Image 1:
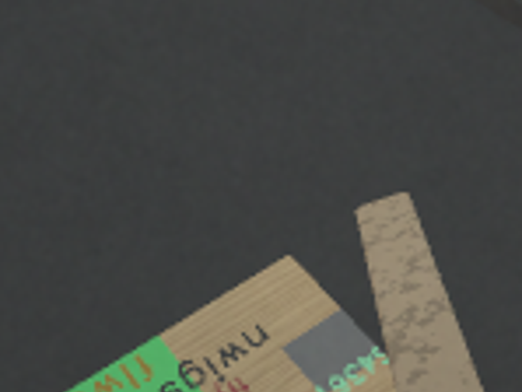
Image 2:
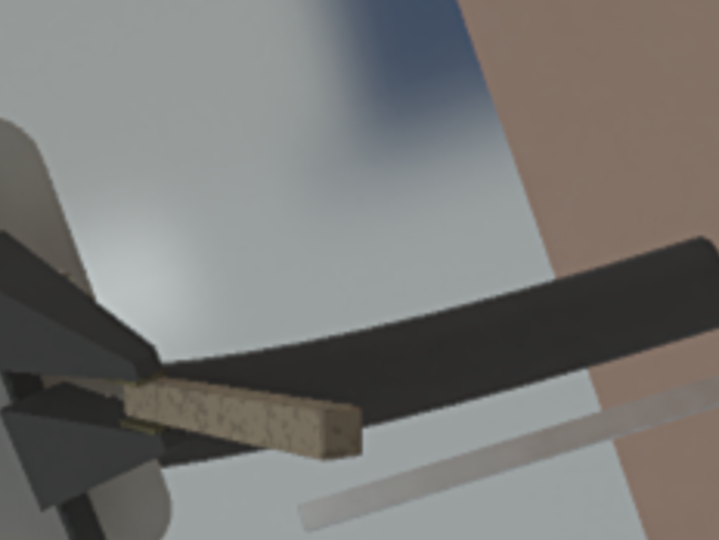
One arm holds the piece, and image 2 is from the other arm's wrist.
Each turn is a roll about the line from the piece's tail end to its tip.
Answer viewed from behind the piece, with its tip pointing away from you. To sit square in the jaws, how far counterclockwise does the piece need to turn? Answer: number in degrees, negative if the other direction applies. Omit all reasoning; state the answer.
-17.5
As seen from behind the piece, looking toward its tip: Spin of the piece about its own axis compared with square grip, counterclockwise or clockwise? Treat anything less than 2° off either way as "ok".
counterclockwise
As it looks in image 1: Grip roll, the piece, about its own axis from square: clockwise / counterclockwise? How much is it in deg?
counterclockwise, 17.5°
